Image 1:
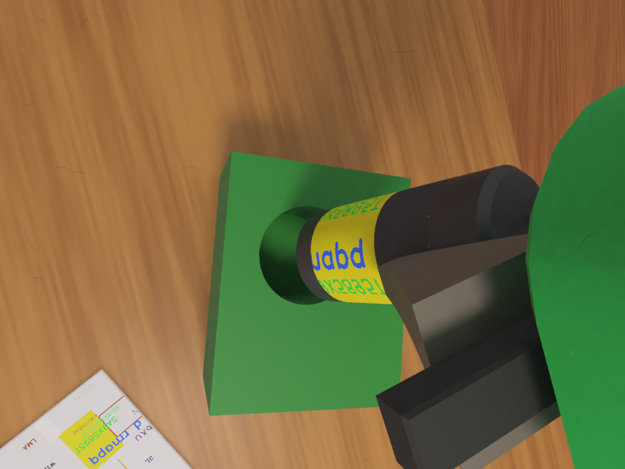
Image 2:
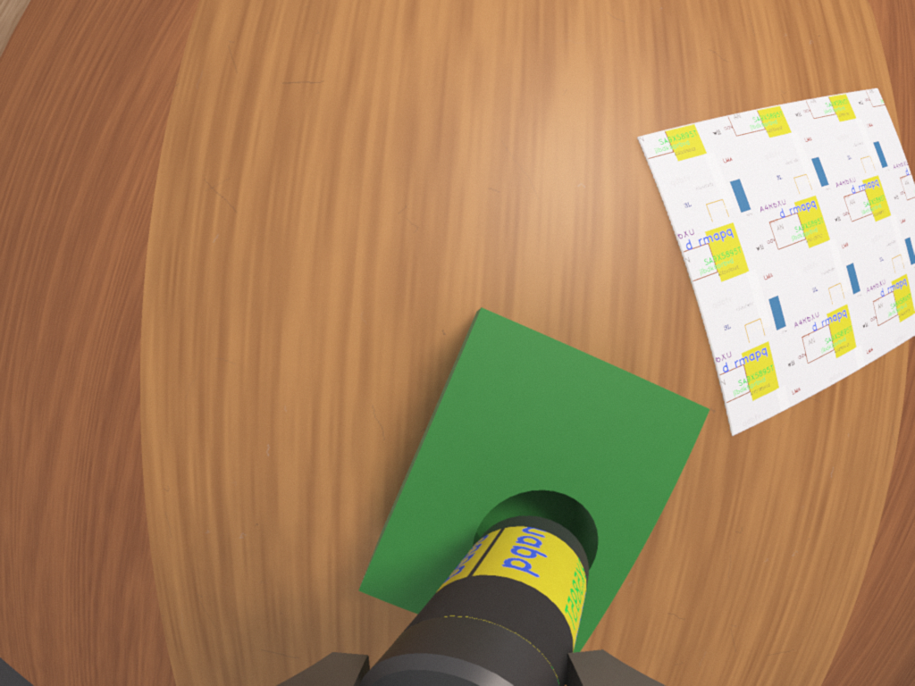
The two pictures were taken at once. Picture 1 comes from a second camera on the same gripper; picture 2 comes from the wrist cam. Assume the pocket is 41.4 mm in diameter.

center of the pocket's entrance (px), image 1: (308, 255)
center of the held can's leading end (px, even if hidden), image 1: (330, 255)
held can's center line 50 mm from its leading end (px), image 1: (440, 244)
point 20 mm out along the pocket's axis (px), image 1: (324, 255)
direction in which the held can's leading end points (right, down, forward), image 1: [-0.59, 0.11, 0.80]
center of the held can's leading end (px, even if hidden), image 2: (530, 567)
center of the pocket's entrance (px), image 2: (536, 548)
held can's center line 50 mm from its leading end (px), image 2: (483, 664)
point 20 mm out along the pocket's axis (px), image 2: (545, 578)
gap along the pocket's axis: 1.56 cm
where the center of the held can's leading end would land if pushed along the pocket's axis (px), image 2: (524, 545)
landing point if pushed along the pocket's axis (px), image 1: (317, 255)

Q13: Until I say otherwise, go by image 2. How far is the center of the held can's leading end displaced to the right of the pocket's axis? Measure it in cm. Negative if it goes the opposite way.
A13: -0.34

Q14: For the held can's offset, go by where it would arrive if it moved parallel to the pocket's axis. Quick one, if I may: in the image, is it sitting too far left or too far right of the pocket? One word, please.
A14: left

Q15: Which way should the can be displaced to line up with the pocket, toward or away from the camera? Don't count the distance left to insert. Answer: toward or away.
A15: away

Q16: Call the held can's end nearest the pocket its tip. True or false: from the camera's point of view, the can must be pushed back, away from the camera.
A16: True

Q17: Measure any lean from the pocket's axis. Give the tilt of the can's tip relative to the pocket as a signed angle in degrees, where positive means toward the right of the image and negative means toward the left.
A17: +17°

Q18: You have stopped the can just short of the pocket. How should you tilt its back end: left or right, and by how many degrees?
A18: Right, 17°

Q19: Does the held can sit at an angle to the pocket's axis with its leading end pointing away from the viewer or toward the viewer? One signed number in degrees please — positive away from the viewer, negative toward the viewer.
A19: 7

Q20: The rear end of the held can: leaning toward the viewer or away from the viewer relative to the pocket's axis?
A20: toward

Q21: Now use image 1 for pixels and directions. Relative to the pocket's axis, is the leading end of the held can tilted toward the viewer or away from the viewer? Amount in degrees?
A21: toward, 18°

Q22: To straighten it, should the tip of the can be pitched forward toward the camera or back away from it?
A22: The tip should be pitched back away from the camera.
